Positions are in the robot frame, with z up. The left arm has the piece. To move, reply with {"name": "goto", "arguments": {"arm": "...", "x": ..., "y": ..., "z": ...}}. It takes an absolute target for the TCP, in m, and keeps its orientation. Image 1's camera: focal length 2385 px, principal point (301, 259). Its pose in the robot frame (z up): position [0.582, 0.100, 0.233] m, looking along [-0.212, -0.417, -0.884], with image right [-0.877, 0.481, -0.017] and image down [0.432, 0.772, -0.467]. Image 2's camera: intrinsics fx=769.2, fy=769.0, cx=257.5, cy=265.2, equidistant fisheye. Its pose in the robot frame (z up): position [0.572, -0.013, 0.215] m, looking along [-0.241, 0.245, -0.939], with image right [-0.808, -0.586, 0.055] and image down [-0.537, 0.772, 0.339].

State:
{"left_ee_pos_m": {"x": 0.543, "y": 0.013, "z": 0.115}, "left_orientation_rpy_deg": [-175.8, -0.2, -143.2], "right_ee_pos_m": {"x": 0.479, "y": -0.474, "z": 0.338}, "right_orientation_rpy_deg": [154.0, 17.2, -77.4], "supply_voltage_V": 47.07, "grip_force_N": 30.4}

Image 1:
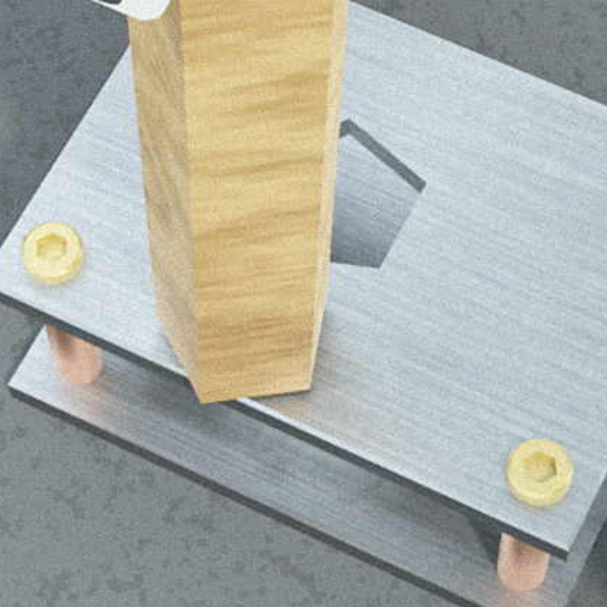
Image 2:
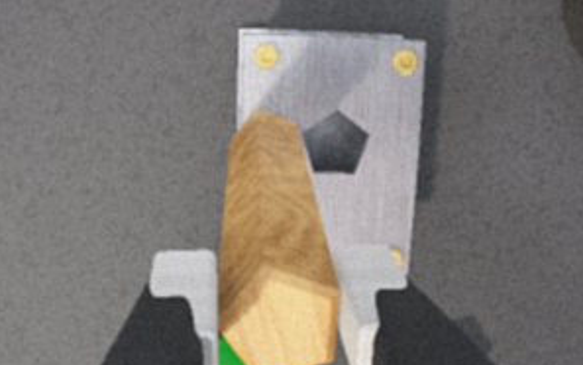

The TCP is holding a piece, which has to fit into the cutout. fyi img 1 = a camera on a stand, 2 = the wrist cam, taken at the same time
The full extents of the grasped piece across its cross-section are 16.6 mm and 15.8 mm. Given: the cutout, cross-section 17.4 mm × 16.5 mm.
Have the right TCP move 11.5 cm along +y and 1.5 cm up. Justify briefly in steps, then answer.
Now at {"x": 0.479, "y": -0.474, "z": 0.338}
Move by {"x": 0.000, "y": 0.115, "z": 0.015}
x: 0.479 + 0.000 = 0.479
y: -0.474 + 0.115 = -0.359
z: 0.338 + 0.015 = 0.353
Answer: {"name": "goto", "arguments": {"arm": "right", "x": 0.479, "y": -0.359, "z": 0.353}}
